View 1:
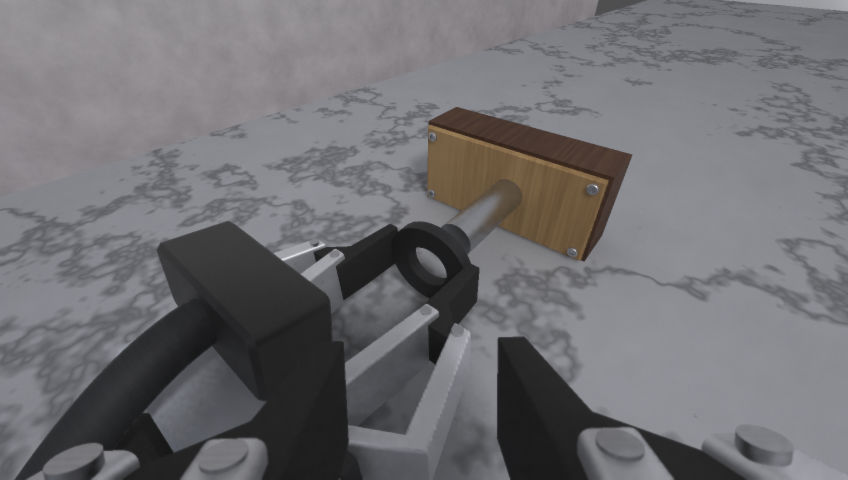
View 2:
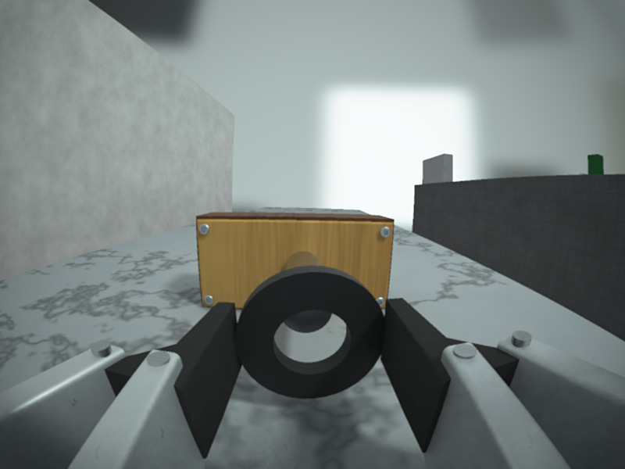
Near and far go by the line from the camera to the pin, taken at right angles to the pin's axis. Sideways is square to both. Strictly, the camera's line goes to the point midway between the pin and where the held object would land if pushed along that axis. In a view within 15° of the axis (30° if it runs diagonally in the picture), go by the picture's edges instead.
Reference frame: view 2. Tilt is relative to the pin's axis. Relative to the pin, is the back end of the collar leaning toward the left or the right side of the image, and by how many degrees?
Toward the right side, 3 degrees
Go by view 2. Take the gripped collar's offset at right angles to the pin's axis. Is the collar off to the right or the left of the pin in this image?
The right
